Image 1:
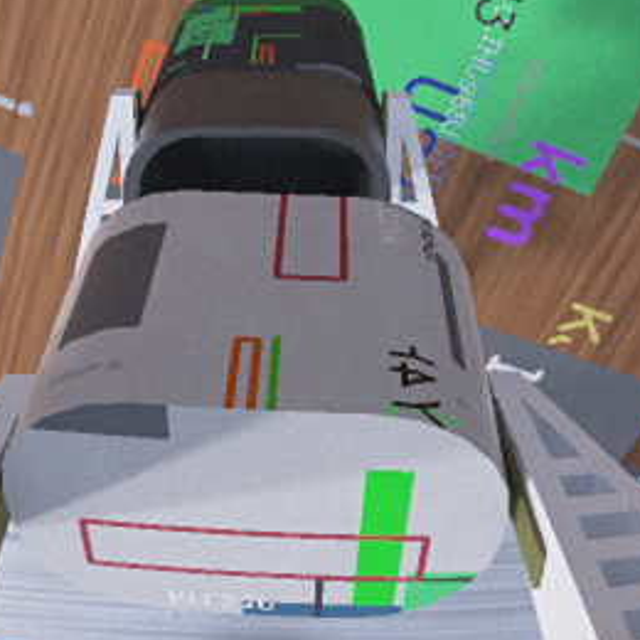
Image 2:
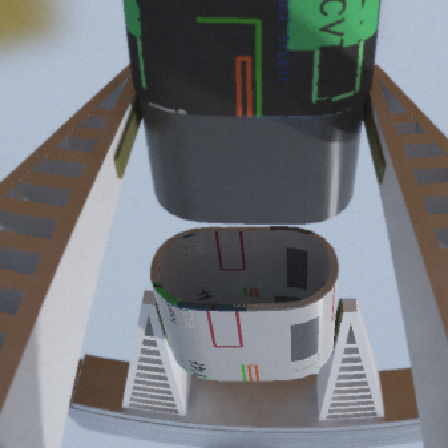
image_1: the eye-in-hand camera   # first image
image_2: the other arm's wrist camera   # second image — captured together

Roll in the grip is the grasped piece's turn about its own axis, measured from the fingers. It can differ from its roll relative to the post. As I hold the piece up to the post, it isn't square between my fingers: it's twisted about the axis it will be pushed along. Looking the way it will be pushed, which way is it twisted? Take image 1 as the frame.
Clockwise

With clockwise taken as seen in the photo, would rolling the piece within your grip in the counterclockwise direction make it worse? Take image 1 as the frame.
No

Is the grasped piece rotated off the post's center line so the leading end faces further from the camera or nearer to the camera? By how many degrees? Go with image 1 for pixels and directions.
nearer, 4 degrees

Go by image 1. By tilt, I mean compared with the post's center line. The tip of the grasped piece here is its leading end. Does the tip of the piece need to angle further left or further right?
Further left

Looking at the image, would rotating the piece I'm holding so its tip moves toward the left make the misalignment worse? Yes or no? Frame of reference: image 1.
No

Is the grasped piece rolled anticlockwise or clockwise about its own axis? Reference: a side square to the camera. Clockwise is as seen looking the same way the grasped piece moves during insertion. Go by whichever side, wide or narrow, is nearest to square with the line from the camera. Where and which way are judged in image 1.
anticlockwise

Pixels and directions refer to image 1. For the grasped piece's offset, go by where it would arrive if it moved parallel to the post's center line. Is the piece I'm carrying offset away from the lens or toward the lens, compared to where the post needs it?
It's offset toward the lens.

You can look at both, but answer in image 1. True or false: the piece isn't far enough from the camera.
True

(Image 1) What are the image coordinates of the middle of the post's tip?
(256, 200)

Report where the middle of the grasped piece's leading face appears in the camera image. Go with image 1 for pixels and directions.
(272, 299)

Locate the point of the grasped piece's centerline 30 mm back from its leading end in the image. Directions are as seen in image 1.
(254, 501)

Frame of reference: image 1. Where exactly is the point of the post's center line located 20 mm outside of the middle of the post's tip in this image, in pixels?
(251, 273)

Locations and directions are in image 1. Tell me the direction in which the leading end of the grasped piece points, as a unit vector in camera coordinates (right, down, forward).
[0.02, -0.49, 0.87]

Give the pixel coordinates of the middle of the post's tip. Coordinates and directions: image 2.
(253, 182)

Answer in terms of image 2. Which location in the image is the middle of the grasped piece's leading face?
(243, 265)

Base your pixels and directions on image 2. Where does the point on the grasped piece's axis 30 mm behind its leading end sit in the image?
(251, 334)

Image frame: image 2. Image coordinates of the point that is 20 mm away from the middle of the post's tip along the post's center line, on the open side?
(254, 247)

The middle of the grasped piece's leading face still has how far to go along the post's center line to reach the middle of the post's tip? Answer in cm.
3.0 cm

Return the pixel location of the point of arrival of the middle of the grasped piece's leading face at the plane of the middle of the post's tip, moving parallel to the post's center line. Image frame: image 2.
(239, 174)

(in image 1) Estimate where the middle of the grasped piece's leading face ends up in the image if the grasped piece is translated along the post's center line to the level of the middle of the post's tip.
(276, 185)
